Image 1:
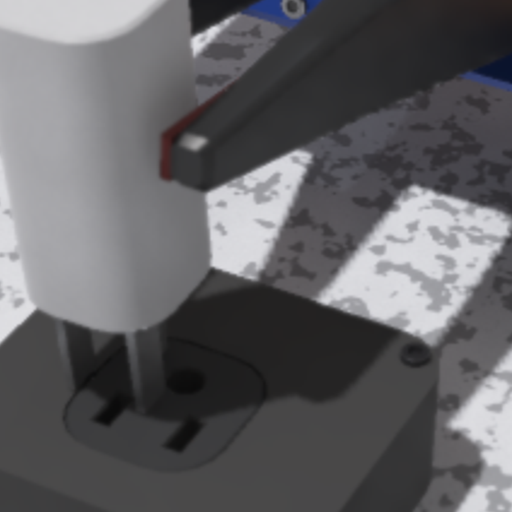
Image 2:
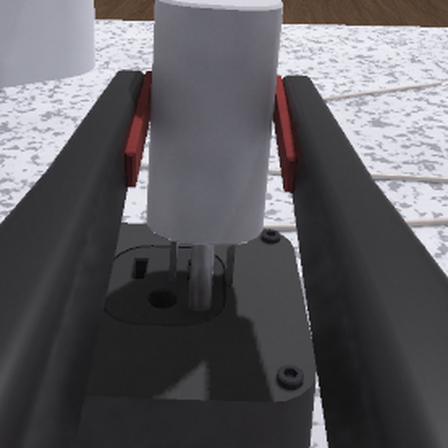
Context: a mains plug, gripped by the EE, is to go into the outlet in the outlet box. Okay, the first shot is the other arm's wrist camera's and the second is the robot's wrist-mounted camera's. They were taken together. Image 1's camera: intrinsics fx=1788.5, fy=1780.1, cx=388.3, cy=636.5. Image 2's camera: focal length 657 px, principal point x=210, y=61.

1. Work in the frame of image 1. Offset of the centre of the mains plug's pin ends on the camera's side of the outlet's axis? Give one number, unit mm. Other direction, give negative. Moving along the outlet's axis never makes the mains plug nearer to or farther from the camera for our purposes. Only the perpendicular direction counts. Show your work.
Image 1: leading end at x=133, y=371, outlet at x=166, y=401
Image 2: leading end at x=200, y=290, outlet at x=165, y=282
Let g be the gap along the axis, d the offset away from image 1's camera, and s the offset to the right in image 1
s ≈ -4.7 mm
In image 1 it looks 5.1 mm out along the axis: 0.76 g + 0.65 d + 0.01 s = 5.1
In image 2 it looks -1.8 mm out along the axis: 0.82 g - 0.5 d - 0.28 s = -1.8
Solving: g = 0.6 mm, d = 7.2 mm
Answer: -7.2
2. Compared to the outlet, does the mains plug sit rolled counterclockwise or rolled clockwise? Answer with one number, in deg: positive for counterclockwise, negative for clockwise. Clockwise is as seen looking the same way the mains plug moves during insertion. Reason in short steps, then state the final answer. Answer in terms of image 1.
Across its leading end, its midline runs from x=95, y=358 to x=172, y=383
Matched to the outlet, that would run from x=95, y=358 to x=172, y=383
So it's rolled about 0°
Answer: 0
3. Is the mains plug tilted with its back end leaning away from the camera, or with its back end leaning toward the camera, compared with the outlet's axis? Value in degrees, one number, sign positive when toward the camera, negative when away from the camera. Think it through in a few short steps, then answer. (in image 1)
Leading end at x=133, y=371
50 mm back along its center line: x=93, y=89
If it were straight, that would be at x=109, y=88
The difference has a component of 1.0 px toward the camera
At about 3.91 px/mm, that's 1.0 / 3.91 = 0.3 mm
Its back end leans asin(0.3 / 50) = 0° that way
Answer: 0
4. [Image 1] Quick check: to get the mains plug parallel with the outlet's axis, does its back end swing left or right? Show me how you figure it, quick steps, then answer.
Leading end at x=133, y=371
50 mm back along its center line: x=93, y=89
If it were straight, that would be at x=109, y=88
The difference has a component of 15.6 px left
At about 7.38 px/mm, that's 15.6 / 7.38 = 2.1 mm
Its back end leans asin(2.1 / 50) = 2° that way, so its leading end points right
Answer: right
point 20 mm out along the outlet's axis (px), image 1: x=159, y=298
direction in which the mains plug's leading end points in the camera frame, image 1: [0.00, 0.66, 0.75]
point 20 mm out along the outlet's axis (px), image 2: x=166, y=202
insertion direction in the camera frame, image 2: [-0.03, 0.96, 0.28]
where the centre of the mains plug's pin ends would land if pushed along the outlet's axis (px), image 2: x=200, y=292
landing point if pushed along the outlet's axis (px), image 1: x=134, y=373
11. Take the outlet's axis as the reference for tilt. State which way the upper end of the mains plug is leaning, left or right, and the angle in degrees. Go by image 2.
Right, 2 degrees
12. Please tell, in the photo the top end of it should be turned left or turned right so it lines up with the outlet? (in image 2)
left
